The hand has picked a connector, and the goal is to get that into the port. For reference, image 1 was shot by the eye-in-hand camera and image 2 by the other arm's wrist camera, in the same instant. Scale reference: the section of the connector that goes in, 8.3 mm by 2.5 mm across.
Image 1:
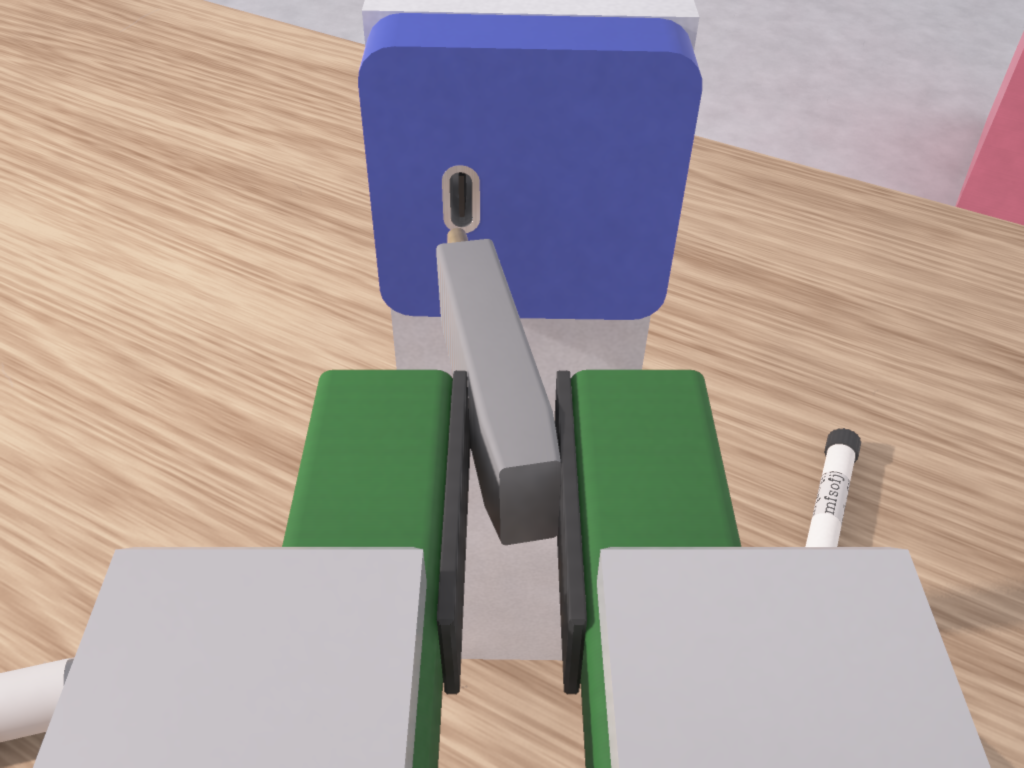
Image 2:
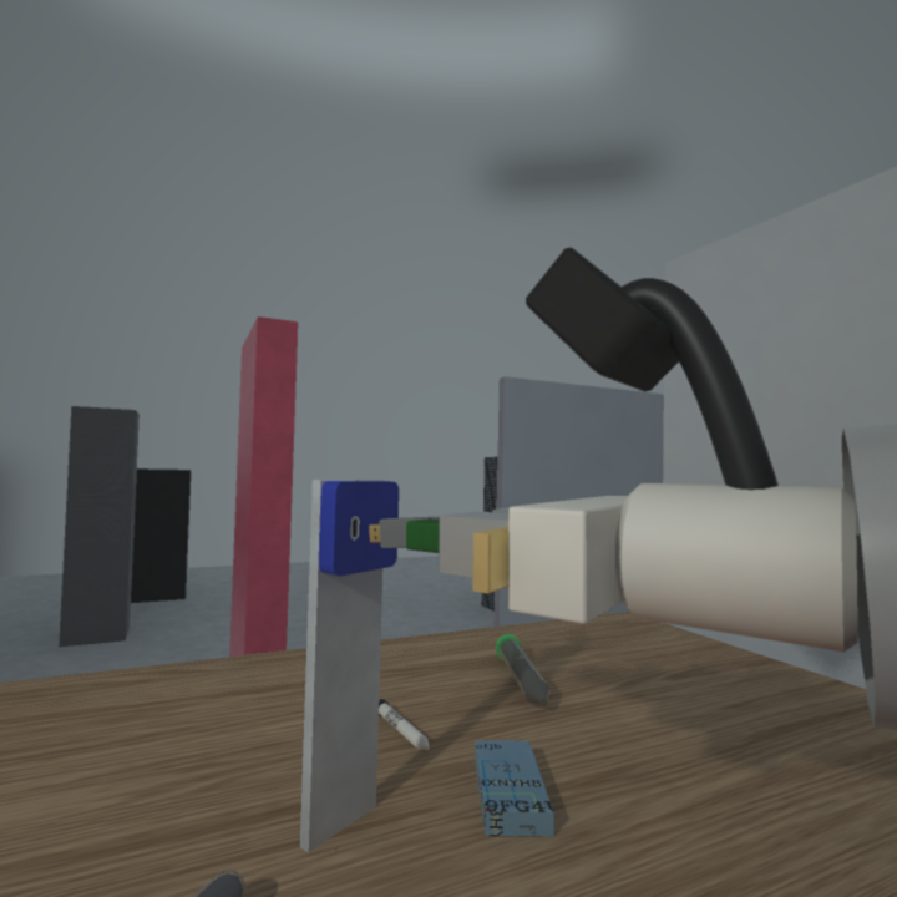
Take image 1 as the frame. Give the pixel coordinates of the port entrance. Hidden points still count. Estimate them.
(461, 200)
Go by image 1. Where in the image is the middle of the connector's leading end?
(457, 254)
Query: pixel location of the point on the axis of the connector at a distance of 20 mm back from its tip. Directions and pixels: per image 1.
(483, 344)
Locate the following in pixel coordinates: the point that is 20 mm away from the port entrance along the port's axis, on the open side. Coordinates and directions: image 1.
(454, 291)
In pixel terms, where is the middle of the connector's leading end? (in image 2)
(370, 533)
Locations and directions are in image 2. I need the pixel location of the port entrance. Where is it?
(354, 528)
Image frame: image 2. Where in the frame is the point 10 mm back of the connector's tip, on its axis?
(389, 533)
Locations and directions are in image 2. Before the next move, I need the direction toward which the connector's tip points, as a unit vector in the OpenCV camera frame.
[-0.91, 0.09, 0.41]
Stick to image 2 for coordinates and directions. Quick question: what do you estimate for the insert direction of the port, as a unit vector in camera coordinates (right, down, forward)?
[-0.81, 0.00, 0.59]
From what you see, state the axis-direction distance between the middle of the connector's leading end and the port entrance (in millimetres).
10.1
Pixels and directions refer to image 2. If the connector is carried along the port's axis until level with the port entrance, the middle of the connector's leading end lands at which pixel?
(354, 531)
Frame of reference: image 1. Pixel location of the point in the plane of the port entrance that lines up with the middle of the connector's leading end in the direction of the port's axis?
(461, 210)
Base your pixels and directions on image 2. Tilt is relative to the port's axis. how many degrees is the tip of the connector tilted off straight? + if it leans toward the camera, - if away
+10°
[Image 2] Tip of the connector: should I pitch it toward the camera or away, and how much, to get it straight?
Away, 10°
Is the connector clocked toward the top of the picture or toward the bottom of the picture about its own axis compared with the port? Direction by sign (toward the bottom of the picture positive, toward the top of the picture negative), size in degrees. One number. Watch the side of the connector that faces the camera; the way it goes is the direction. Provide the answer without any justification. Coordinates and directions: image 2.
1
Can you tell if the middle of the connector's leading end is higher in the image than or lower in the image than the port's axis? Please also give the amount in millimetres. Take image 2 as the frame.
1.7 mm lower
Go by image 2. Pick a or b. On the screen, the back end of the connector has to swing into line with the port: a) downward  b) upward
a
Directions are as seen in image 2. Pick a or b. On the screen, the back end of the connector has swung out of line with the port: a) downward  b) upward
b
